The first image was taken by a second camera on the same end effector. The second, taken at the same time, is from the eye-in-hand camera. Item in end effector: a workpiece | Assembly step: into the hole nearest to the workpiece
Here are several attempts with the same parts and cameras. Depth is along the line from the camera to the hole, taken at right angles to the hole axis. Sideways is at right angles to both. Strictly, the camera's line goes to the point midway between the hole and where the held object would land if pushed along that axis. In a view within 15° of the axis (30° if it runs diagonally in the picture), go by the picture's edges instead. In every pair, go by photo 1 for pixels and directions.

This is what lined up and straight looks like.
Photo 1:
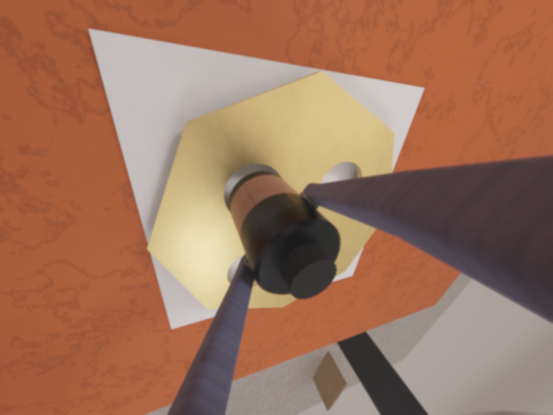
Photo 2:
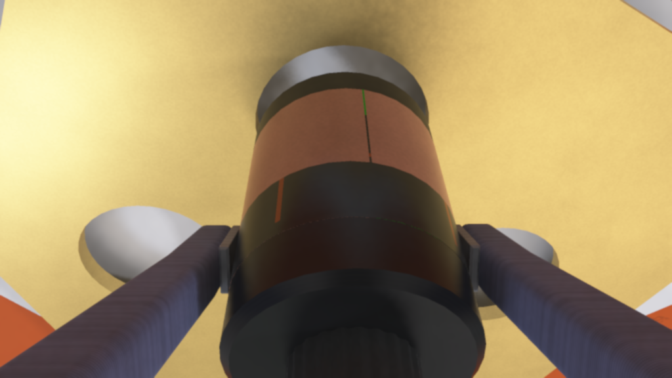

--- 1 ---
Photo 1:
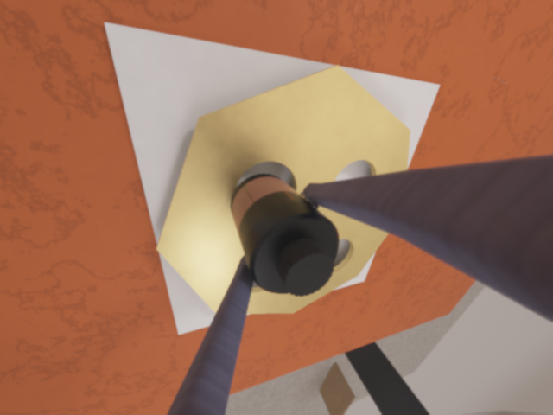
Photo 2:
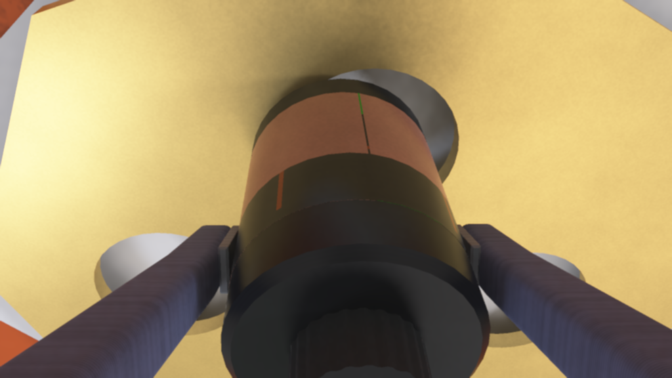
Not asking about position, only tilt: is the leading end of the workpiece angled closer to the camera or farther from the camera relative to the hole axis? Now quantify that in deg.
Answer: 3 deg farther

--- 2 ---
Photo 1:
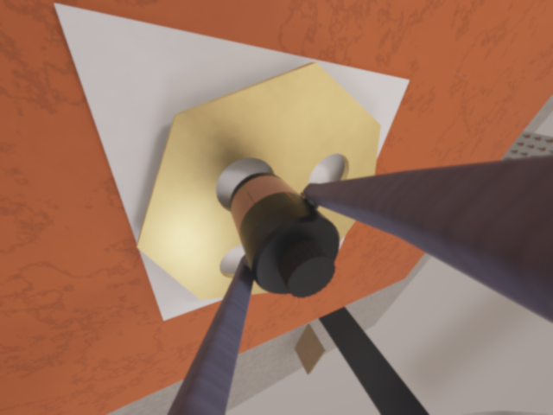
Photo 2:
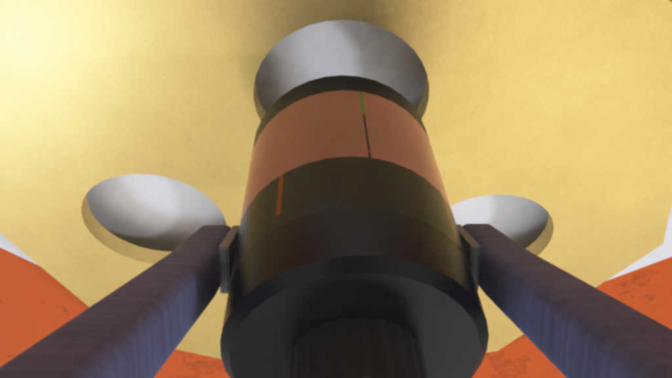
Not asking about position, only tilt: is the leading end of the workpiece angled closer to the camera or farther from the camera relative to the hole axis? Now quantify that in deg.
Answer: 10 deg farther

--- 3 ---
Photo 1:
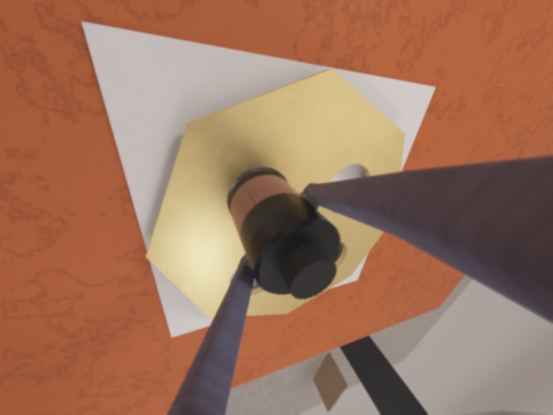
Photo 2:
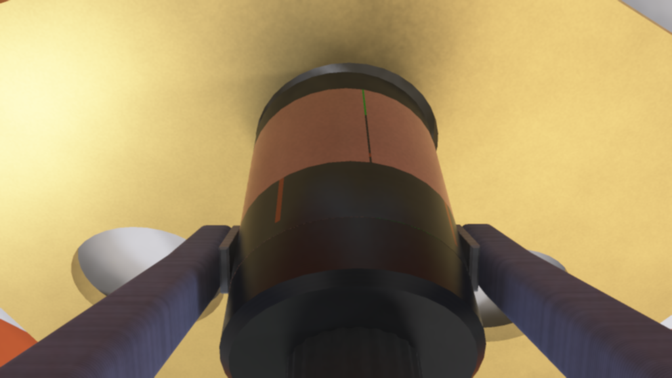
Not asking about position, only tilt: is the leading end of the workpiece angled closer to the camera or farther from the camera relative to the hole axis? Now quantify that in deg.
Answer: 0 deg

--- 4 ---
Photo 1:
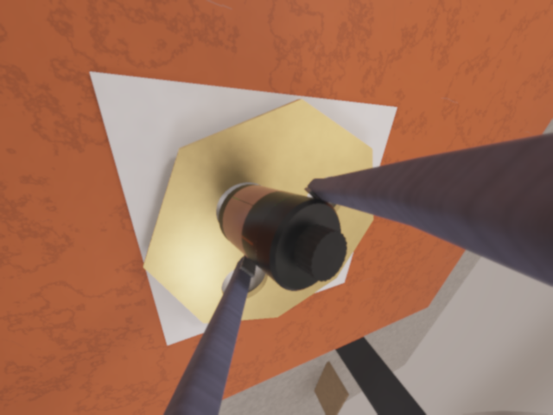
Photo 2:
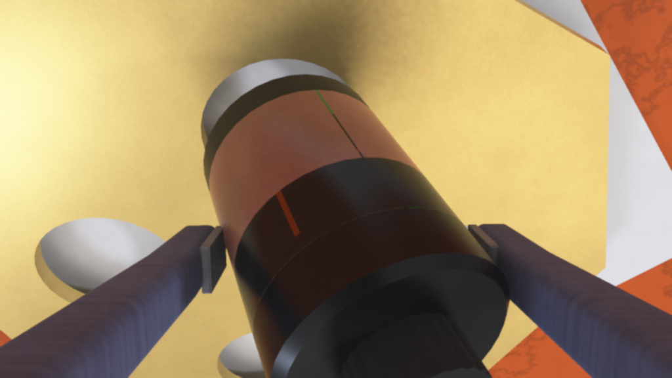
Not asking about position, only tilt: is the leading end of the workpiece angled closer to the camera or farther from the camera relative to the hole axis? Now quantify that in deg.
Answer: 6 deg farther
